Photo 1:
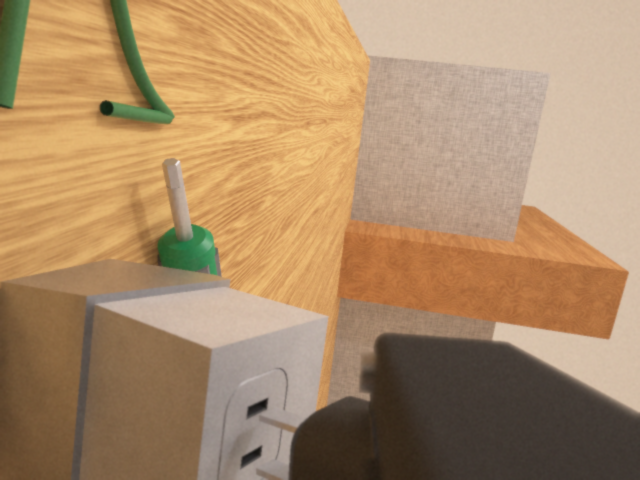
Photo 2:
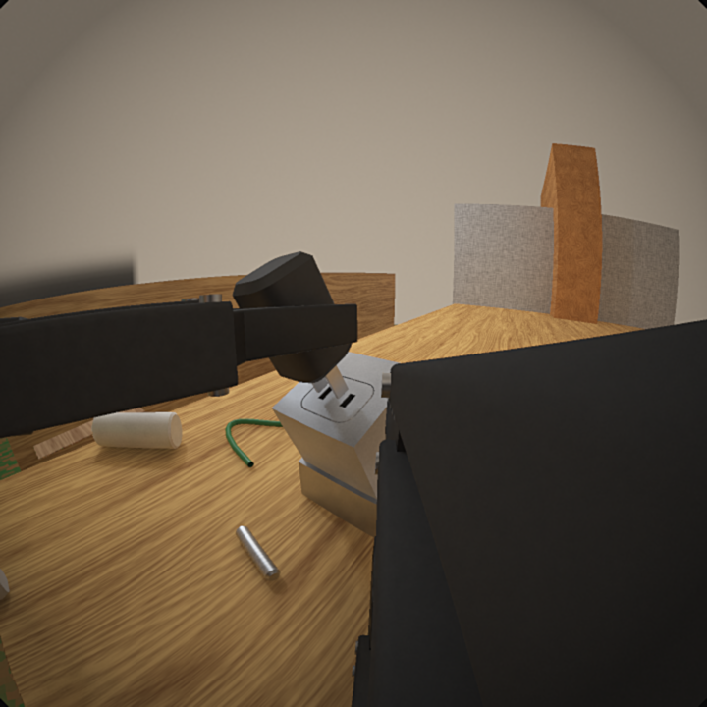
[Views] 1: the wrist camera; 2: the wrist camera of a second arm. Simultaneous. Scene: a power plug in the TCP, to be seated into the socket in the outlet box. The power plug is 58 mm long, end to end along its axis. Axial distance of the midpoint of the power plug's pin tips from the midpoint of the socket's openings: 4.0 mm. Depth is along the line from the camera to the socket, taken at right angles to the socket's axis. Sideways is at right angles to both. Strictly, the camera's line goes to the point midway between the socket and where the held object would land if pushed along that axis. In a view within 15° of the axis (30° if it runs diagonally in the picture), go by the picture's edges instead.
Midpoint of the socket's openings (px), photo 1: (254, 432)
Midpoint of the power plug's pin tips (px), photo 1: (265, 439)
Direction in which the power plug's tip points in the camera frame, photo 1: [-0.83, -0.06, 0.56]

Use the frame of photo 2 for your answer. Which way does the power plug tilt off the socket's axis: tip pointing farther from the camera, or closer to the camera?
Closer

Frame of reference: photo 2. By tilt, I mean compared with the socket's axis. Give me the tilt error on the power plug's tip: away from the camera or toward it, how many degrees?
Toward the camera, 4°

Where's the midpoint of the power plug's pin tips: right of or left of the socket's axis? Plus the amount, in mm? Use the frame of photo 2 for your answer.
Left, 0.7 mm
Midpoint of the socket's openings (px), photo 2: (336, 396)
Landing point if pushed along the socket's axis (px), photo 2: (335, 397)

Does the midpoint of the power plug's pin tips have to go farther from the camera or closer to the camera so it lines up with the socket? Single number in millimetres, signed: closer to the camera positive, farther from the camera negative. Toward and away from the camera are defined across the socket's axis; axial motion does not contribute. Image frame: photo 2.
-0.5
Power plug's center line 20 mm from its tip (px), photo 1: (334, 465)
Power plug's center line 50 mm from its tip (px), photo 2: (277, 286)

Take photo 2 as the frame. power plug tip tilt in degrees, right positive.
5

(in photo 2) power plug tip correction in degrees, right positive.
-5
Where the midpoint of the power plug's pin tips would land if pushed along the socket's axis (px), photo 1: (252, 433)
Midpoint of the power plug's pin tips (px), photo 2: (332, 391)

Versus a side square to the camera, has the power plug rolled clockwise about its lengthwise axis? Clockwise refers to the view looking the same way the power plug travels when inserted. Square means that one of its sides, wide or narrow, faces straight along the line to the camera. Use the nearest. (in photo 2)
No

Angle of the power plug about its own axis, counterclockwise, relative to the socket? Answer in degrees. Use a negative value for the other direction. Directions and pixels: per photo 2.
-2

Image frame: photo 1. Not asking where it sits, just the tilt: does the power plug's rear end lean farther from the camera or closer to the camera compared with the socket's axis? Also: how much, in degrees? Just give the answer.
Closer, 5°

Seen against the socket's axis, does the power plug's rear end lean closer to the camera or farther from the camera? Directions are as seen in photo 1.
Closer
